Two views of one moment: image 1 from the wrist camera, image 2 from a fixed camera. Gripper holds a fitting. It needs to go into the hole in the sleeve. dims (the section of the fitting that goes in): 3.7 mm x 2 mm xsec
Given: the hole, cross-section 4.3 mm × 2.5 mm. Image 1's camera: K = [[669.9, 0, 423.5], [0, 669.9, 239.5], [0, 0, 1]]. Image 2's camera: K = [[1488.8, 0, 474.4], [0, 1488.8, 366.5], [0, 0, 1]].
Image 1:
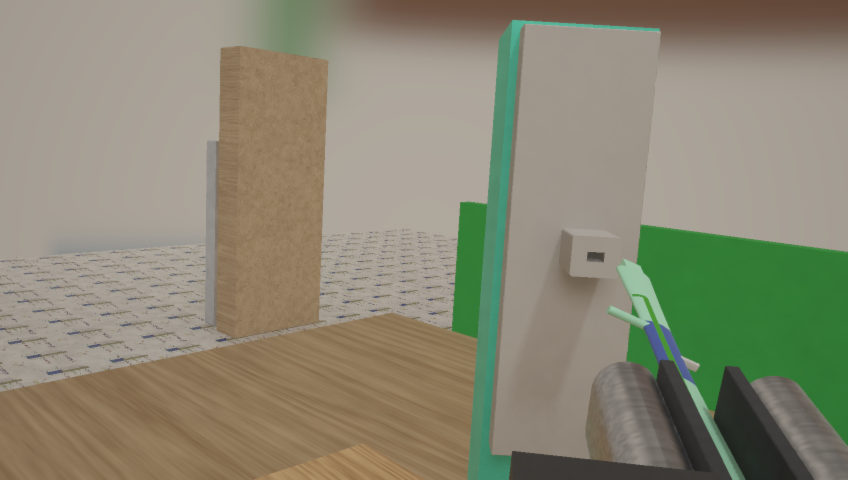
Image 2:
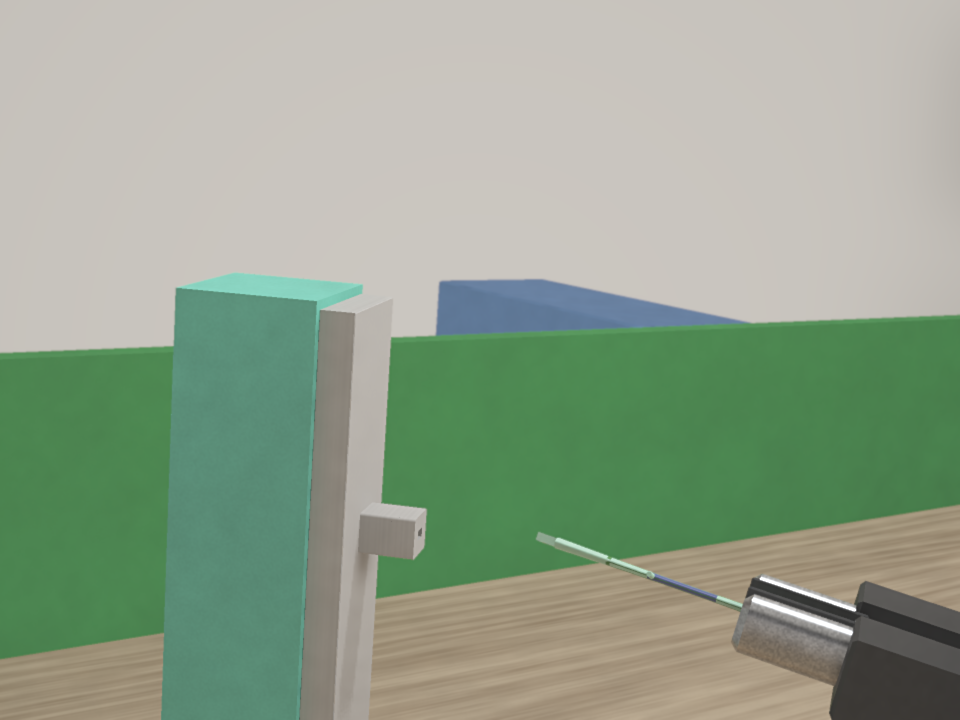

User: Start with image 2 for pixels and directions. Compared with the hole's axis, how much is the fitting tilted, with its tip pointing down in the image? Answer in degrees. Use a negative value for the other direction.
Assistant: -12

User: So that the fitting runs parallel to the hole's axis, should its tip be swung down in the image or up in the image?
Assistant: Down

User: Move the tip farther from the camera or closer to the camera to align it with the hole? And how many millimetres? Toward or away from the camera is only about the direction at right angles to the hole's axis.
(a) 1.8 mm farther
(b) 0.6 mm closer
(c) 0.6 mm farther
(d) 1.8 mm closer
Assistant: a

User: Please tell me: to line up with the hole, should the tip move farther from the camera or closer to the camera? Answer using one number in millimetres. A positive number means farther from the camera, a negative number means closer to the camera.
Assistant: 1.8

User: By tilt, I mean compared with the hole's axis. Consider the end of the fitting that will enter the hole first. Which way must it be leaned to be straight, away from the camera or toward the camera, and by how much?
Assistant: Toward the camera, 3°

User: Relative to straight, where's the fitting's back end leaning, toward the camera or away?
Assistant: It's leaning toward the camera.

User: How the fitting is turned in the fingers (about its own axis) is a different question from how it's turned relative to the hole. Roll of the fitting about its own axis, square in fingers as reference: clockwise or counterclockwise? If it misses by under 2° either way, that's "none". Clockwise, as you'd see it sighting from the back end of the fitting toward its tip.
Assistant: Clockwise

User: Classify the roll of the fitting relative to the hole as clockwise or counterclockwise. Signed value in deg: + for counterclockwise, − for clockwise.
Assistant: -21
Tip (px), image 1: (629, 265)
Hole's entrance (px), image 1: (595, 257)
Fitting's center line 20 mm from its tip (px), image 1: (647, 307)
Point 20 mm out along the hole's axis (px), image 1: (618, 272)
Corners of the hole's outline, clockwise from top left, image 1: (587, 251), (604, 252), (603, 262), (586, 261)
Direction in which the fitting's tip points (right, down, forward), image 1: [0.13, -0.32, 0.94]
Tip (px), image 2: (538, 536)
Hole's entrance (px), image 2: (419, 533)
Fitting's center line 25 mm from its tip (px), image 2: (634, 570)
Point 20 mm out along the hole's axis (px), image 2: (498, 543)
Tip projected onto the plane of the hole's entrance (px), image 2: (419, 522)
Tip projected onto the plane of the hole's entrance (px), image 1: (593, 243)
